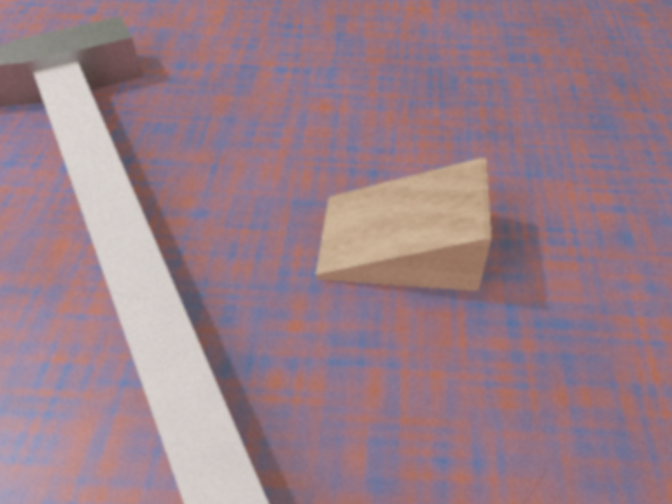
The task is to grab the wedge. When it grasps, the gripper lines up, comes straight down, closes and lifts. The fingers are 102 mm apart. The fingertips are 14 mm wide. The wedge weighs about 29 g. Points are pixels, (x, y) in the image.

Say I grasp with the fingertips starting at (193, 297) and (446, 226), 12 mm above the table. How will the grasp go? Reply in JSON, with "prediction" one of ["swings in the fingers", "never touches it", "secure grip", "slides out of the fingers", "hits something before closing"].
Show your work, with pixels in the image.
Way in: a finger hits the wedge at (480, 199).
Answer: {"prediction": "hits something before closing"}
